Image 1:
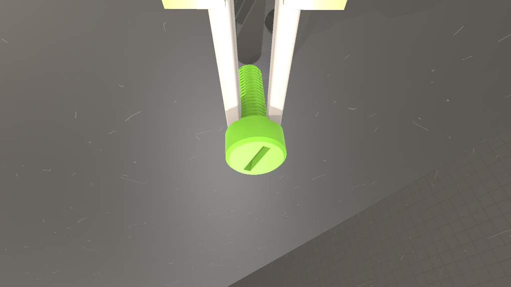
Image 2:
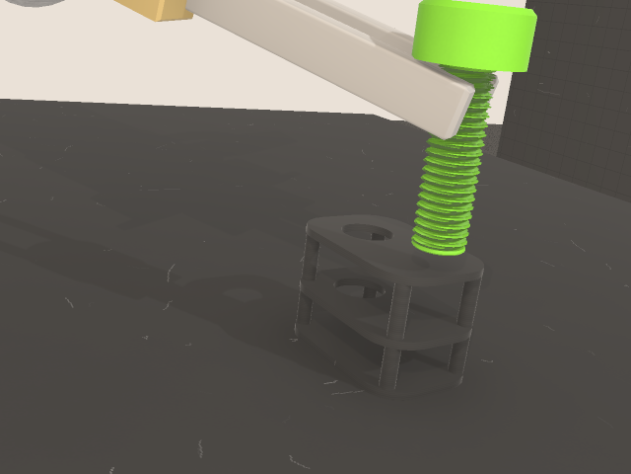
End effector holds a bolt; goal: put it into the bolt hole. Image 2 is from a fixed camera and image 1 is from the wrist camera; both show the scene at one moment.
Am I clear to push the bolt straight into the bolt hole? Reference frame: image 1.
Not yet. Move the bolt 23.9 mm right and 26.7 mm toward the camera. Then guide it straight in.
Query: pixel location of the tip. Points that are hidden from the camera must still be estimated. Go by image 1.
x=248, y=74
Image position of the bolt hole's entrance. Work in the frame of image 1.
x=279, y=21
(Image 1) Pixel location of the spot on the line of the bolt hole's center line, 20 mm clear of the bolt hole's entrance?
x=285, y=41
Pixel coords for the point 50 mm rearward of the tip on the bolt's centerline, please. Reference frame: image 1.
x=254, y=133
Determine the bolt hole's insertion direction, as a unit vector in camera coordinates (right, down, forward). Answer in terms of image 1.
[-0.09, -0.77, 0.63]
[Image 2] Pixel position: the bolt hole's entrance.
x=367, y=231
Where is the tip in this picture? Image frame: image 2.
x=438, y=247
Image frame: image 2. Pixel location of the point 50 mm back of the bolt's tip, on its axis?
x=467, y=69
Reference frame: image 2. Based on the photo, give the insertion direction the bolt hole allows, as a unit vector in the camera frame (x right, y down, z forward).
[-0.11, 0.95, 0.30]
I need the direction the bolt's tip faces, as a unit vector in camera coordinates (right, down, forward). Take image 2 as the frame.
[-0.10, 0.94, 0.31]
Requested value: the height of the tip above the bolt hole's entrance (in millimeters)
7.2 mm
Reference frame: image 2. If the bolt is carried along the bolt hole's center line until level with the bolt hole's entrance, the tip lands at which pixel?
x=433, y=270
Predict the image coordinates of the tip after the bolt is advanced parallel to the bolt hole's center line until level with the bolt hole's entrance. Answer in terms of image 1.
x=247, y=67
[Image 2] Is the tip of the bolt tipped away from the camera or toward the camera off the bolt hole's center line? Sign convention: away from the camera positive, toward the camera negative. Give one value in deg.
0.7
